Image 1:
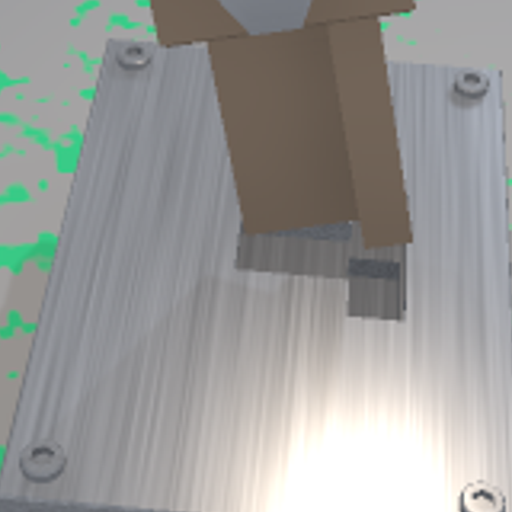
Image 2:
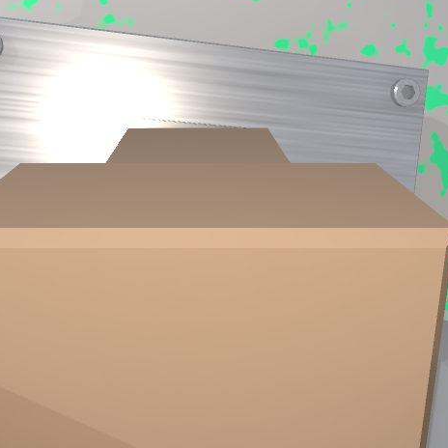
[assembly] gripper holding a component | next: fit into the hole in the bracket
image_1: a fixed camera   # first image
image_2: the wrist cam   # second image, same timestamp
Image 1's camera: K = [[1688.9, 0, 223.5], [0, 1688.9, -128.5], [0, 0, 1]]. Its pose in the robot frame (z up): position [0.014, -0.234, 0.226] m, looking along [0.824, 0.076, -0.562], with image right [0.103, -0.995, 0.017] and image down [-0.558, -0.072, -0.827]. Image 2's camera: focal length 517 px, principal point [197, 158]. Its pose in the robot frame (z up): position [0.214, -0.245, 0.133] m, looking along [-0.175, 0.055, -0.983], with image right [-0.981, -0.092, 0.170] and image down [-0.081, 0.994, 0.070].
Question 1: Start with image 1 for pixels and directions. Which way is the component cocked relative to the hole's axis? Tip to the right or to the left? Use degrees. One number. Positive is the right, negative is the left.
11.6
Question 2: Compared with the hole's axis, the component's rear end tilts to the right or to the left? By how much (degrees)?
11.6° left
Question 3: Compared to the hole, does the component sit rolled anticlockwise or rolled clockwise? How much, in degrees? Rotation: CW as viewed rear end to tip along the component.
6.3° anticlockwise
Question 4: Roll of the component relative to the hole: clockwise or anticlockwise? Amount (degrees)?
6.3° anticlockwise
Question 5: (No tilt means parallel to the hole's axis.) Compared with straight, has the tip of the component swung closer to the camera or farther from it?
closer
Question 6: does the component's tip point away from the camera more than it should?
no
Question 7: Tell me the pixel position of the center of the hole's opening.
[322, 248]
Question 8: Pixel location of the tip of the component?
[325, 204]
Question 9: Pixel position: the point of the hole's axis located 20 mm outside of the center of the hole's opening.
[328, 152]
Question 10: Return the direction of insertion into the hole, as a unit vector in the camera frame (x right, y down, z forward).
[-0.02, 0.83, 0.56]
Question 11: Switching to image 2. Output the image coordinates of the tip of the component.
[197, 194]
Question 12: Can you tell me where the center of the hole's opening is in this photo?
[191, 188]
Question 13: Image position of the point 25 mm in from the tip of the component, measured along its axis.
[197, 254]
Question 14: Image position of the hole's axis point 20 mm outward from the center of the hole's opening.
[210, 203]
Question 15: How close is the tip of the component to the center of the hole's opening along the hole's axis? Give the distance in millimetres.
9.2 mm
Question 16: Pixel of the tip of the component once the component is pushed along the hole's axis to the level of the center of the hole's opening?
[190, 187]
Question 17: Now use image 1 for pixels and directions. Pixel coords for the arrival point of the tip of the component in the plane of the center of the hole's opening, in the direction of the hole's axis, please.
[322, 247]
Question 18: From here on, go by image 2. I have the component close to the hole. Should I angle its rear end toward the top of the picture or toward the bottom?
Top
